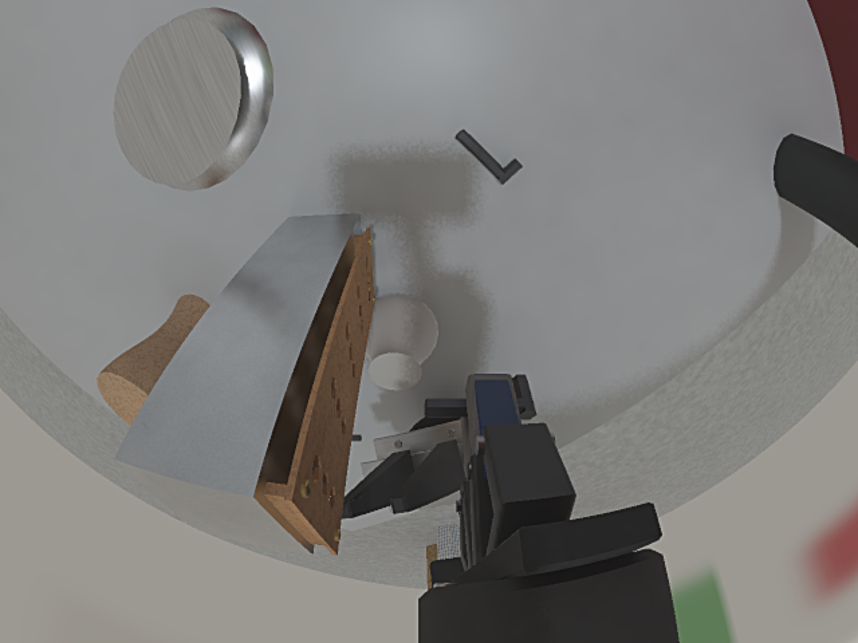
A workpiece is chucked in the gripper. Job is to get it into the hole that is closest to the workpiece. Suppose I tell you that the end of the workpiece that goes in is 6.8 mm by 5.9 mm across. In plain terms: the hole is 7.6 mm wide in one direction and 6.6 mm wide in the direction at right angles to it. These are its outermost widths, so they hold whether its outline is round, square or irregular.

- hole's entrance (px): (339, 408)
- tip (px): (424, 407)
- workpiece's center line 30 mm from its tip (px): (513, 407)
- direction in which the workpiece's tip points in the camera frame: [-1.00, -0.03, -0.07]
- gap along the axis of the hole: 27 mm
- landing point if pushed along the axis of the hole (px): (341, 405)
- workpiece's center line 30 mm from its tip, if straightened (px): (514, 405)
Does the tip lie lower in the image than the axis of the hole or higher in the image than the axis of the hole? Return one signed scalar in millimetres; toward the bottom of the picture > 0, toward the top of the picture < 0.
-1
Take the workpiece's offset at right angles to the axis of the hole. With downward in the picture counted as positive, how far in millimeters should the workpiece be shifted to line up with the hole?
+1 mm
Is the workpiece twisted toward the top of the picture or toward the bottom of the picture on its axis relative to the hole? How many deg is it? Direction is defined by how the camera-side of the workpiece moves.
Can't tell exactly from this view: somewhere between 0 degrees and 31 degrees down. A closer look or another angle would help.
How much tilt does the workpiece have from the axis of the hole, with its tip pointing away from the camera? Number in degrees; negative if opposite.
-2
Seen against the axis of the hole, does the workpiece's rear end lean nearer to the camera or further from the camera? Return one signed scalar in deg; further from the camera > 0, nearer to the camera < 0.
2
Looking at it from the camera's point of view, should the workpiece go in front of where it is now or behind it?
front
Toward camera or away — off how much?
3 mm away from the camera.
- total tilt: 2 degrees
